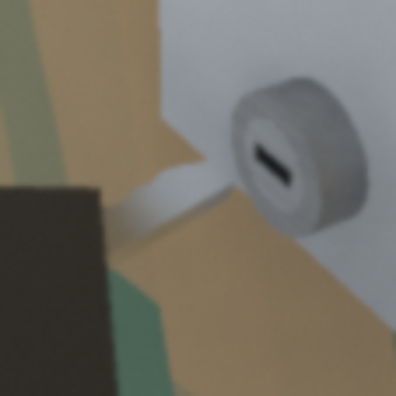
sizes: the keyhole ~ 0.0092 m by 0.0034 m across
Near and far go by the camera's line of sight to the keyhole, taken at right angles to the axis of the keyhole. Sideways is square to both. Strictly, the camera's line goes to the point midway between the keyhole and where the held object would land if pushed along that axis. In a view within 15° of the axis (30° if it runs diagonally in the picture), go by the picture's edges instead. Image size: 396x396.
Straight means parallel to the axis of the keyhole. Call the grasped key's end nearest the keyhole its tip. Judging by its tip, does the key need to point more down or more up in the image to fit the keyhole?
down

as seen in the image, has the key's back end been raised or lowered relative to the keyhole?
it's been lowered.

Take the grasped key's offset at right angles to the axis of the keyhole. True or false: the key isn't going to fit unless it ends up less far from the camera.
False

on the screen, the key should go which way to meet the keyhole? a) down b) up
a

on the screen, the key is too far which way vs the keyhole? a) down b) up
b

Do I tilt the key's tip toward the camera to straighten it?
Yes.

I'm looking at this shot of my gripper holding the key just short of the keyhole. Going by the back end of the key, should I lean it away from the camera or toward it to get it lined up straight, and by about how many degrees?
Away from the camera, 20°
